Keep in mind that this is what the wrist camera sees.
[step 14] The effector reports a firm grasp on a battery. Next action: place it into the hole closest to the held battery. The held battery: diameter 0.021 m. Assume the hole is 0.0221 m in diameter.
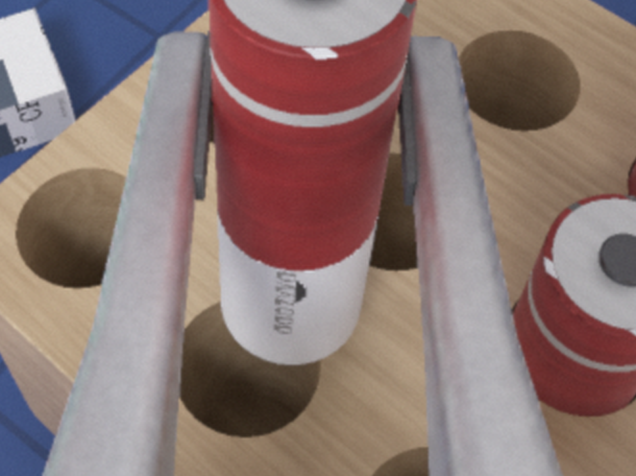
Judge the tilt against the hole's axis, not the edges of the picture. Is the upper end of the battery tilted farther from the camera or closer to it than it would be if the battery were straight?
farther
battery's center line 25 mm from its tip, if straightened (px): (293, 219)
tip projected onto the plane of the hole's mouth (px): (290, 310)
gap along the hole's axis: 4 mm
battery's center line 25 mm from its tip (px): (297, 213)
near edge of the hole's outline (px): (246, 437)
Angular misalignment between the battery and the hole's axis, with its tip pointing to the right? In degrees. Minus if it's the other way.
-1
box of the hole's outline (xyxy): [173, 296, 320, 437]
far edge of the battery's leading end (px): (289, 240)
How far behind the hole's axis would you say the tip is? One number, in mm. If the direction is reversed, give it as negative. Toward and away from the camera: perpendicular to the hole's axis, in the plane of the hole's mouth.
9
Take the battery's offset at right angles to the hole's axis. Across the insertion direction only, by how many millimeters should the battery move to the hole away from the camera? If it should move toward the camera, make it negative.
-9 mm
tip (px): (290, 300)
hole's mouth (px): (246, 364)
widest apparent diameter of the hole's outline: 148 px
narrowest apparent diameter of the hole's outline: 140 px
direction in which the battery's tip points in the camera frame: [-0.02, 0.59, 0.81]
